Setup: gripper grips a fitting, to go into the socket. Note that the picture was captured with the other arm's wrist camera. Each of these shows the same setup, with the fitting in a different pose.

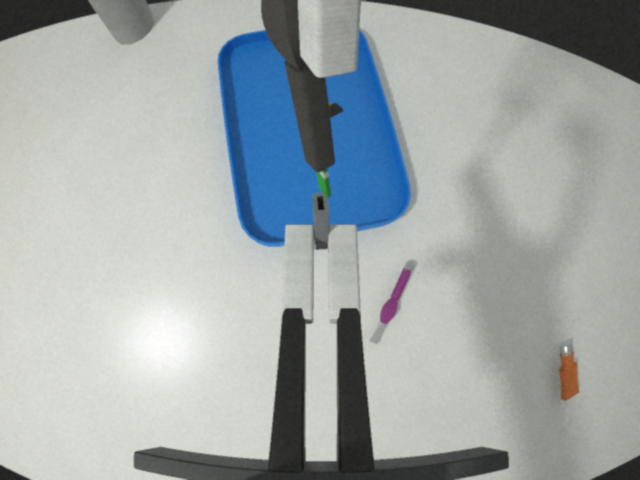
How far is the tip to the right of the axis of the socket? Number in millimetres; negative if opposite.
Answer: 2

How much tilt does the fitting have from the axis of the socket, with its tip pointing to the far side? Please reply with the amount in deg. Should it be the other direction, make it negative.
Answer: 2

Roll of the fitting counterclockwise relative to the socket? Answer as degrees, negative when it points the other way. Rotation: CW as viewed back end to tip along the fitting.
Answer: 29

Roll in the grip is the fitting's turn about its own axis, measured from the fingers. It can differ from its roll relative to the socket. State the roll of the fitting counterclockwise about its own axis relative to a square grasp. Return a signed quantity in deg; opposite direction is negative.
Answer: 13

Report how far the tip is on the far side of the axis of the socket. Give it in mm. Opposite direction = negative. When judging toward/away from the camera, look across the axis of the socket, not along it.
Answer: 2
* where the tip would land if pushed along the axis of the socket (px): (325, 198)
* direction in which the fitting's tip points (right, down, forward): [0.10, 0.48, 0.87]

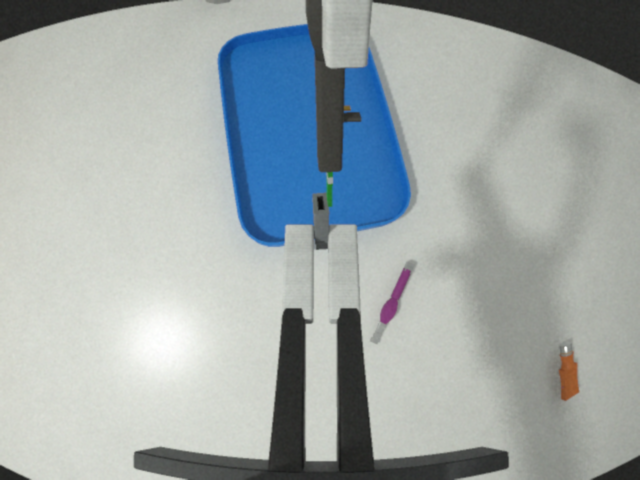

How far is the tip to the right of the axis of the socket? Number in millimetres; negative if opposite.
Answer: 3

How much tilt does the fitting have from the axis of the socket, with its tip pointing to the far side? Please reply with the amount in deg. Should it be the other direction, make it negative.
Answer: -7

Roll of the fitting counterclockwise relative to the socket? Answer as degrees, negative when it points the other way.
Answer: 0

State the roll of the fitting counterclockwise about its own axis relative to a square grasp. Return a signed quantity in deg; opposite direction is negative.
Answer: 0

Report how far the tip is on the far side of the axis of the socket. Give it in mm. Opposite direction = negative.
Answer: -1
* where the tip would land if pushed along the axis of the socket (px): (329, 205)
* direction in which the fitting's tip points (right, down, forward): [0.01, 0.62, 0.78]

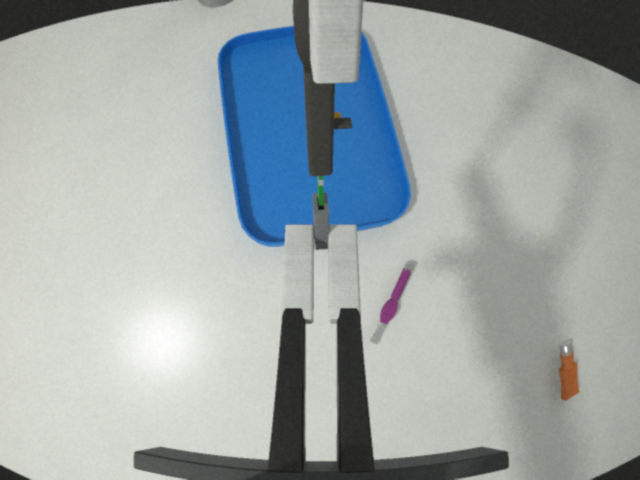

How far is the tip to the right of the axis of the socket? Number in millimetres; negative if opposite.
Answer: 0

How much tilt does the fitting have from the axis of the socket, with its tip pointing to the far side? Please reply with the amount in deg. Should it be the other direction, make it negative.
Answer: 0

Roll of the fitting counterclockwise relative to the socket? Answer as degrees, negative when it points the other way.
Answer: 0

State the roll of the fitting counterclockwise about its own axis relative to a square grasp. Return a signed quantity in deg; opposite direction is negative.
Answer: 0

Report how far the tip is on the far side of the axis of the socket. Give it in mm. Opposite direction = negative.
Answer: 0
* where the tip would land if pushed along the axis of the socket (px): (320, 203)
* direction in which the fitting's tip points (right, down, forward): [0.01, 0.52, 0.85]

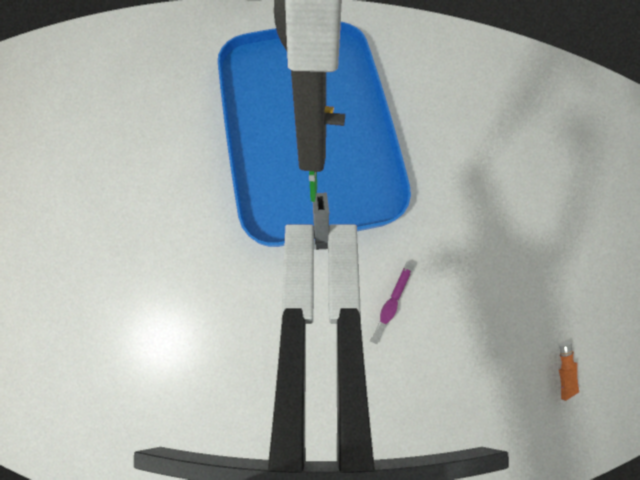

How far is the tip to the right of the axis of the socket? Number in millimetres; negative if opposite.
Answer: -2

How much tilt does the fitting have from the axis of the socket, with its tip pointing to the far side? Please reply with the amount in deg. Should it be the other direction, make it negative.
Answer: 1

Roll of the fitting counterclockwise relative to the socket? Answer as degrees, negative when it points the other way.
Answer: -13

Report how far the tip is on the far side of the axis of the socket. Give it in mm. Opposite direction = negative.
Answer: -2
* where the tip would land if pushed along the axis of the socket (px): (314, 208)
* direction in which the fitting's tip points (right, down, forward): [0.01, 0.51, 0.86]

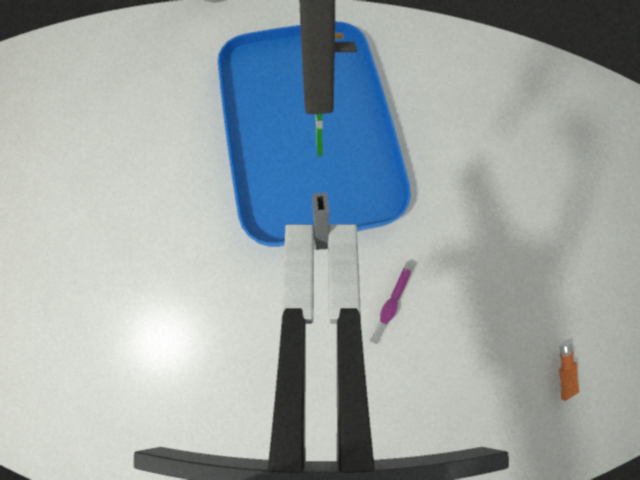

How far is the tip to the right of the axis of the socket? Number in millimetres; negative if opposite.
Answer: 0

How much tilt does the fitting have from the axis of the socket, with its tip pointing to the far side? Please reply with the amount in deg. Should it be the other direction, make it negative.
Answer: 0

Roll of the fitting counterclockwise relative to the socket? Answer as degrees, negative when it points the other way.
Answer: 0

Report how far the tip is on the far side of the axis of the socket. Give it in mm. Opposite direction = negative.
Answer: 0
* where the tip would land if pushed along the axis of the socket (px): (320, 203)
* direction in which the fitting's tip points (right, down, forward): [0.01, 0.52, 0.85]

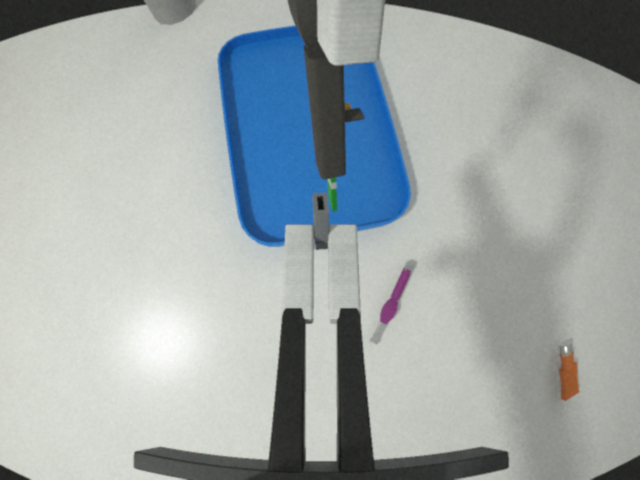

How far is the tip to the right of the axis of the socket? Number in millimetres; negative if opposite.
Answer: 4

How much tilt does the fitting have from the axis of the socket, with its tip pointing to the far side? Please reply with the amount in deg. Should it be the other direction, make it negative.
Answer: -2

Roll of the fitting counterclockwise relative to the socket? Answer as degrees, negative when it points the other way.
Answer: 8

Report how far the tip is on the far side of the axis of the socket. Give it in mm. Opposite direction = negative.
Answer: -8
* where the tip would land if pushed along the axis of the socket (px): (332, 222)
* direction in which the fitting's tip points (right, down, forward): [0.06, 0.55, 0.83]
